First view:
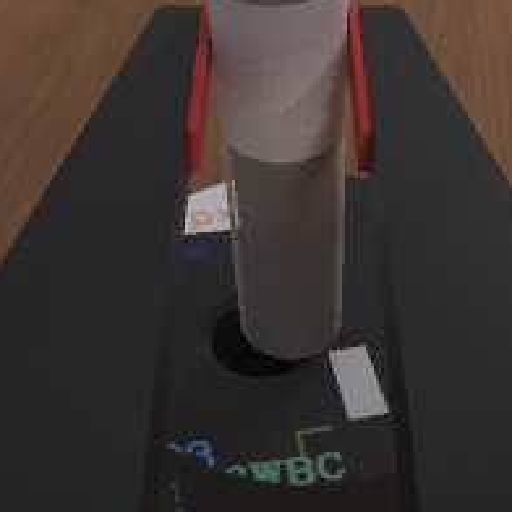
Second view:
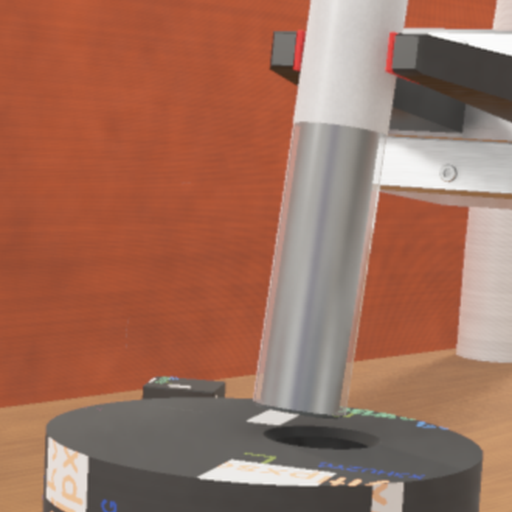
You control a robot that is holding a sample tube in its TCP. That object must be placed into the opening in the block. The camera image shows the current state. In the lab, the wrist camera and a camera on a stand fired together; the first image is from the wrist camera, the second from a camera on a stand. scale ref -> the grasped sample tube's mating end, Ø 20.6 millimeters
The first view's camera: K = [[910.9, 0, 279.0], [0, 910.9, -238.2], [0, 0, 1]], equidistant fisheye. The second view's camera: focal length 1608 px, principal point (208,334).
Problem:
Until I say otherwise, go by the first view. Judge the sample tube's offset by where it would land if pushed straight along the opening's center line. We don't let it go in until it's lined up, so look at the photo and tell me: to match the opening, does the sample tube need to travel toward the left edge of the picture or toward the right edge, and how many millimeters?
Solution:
Toward the left edge, 6.2 mm

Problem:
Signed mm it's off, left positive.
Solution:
-6.2 mm

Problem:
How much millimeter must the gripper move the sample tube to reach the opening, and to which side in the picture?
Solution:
6.2 mm to the left

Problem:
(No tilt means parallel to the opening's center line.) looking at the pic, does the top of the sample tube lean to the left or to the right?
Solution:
left

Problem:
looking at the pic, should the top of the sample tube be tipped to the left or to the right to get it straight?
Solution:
right

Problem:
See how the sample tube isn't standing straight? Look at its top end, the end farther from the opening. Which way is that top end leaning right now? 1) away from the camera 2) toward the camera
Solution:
2
